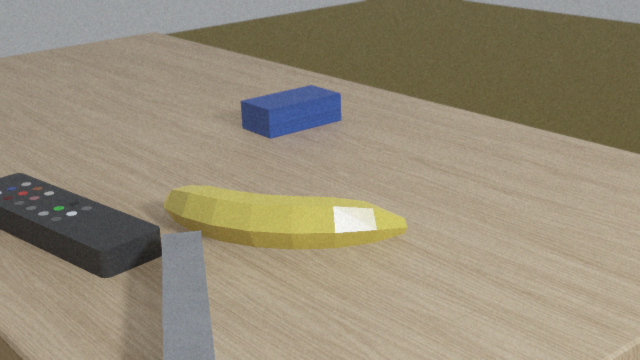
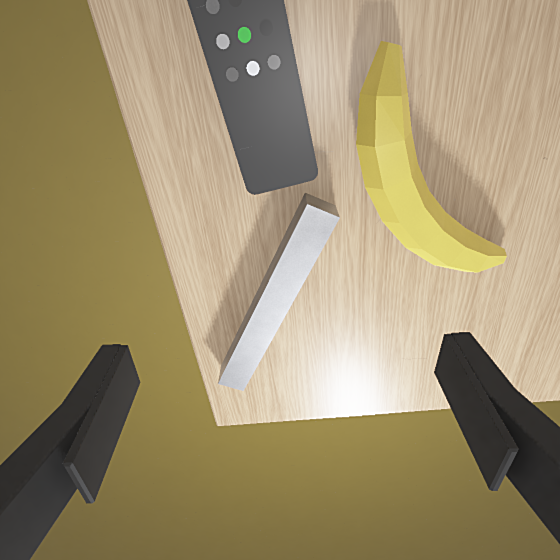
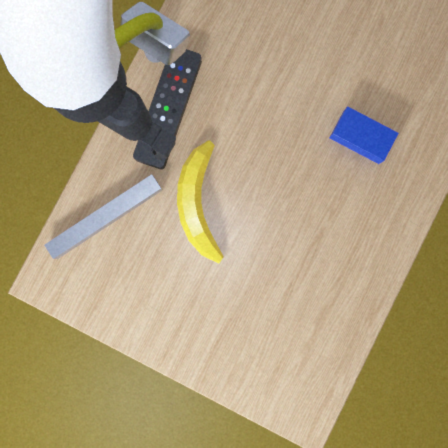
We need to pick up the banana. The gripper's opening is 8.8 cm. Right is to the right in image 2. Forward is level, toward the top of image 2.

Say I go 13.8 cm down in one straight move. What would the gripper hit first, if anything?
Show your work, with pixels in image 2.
Path of the gripper's tip: (286, 358) to (280, 192)
Height above the table: 17.9 cm to 4.1 cm
Nothing is in the way.
Answer: Nothing
